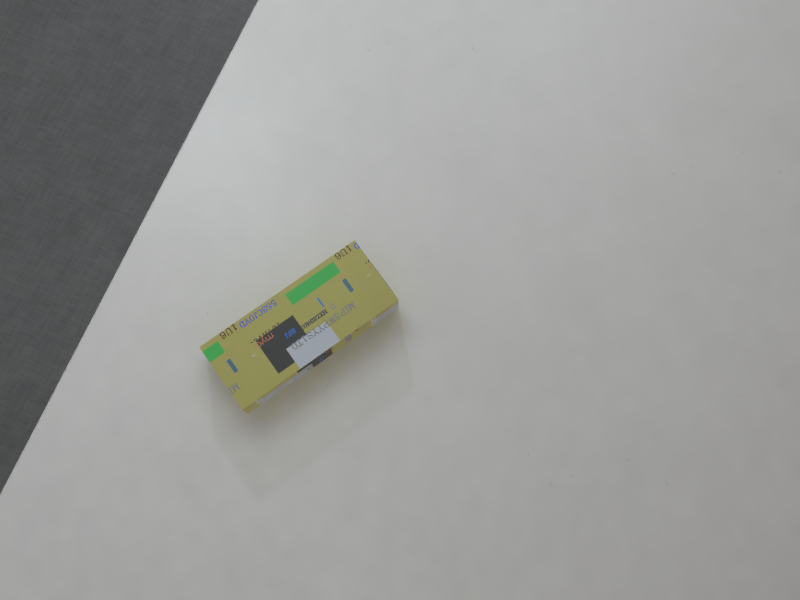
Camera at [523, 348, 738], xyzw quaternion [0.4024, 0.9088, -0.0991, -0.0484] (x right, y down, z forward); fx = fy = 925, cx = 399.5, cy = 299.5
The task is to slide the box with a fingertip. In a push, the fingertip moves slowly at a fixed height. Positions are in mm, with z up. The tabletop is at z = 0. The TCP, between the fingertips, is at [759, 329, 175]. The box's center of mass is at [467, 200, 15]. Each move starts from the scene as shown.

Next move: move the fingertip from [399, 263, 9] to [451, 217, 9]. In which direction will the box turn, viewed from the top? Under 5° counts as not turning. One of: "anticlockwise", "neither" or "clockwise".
anticlockwise

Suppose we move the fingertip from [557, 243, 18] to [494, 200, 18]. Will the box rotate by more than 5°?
Yes
